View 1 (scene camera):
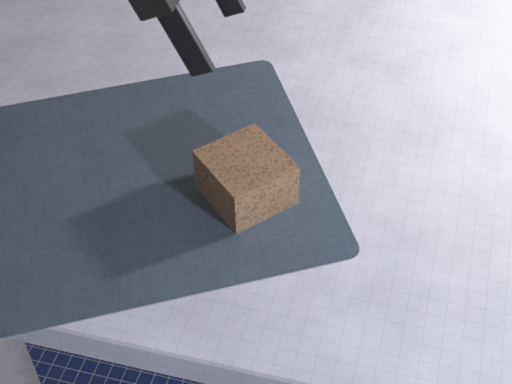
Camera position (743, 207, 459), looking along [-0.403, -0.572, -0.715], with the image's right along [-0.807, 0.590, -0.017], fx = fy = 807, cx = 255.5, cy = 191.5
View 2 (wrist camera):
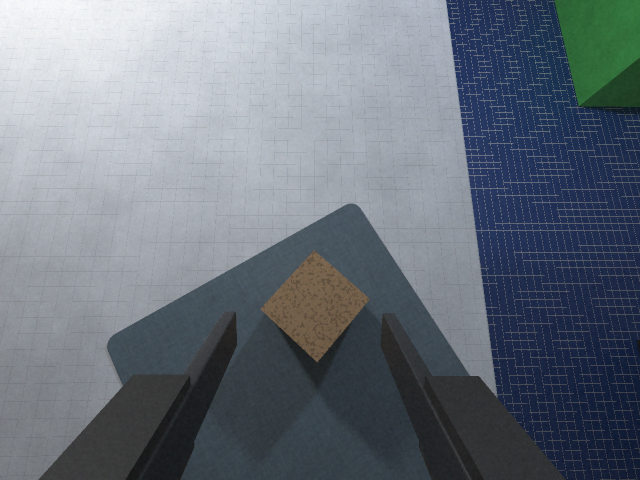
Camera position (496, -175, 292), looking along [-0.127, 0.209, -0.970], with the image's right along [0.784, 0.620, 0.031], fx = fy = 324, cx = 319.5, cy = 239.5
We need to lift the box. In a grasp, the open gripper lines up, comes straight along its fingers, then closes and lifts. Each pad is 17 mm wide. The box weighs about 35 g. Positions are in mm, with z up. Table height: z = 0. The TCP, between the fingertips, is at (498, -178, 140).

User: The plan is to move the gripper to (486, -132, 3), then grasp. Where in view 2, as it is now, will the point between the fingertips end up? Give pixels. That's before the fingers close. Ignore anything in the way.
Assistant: (330, 274)

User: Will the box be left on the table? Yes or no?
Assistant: Yes

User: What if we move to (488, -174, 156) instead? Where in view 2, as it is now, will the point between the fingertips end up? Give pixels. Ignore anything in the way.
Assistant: (295, 307)

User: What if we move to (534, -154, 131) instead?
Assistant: (397, 336)

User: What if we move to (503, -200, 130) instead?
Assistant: (287, 374)

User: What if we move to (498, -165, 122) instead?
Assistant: (324, 308)

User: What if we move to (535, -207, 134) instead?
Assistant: (332, 439)

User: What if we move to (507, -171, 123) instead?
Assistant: (332, 328)

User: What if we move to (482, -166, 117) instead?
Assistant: (299, 289)

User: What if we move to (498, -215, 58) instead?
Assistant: (274, 371)
